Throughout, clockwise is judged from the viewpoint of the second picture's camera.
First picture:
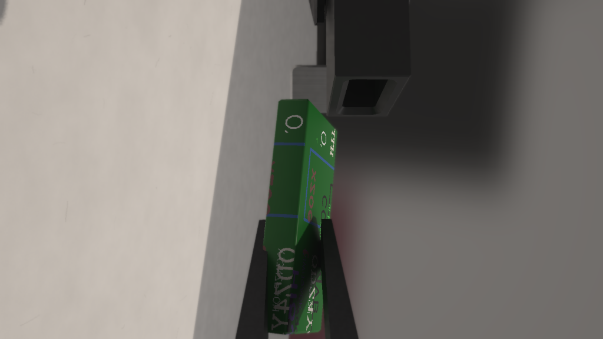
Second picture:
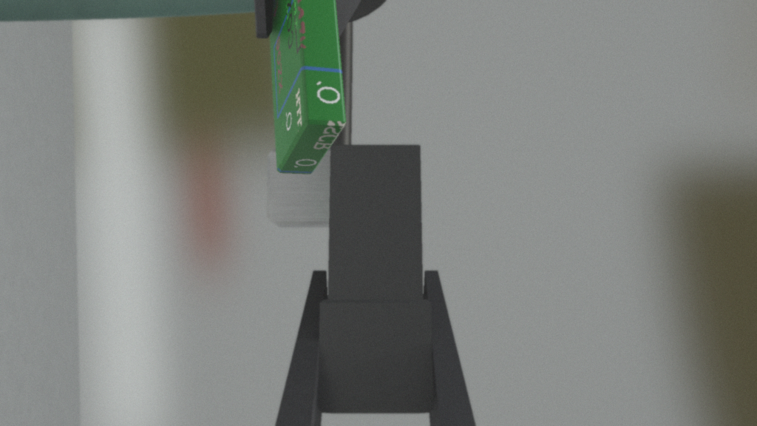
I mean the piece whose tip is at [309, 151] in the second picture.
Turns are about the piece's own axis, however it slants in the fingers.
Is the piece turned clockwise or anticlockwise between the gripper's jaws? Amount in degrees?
19° clockwise
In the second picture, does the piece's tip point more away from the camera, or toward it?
Toward
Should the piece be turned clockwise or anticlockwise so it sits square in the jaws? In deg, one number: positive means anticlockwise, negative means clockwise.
19
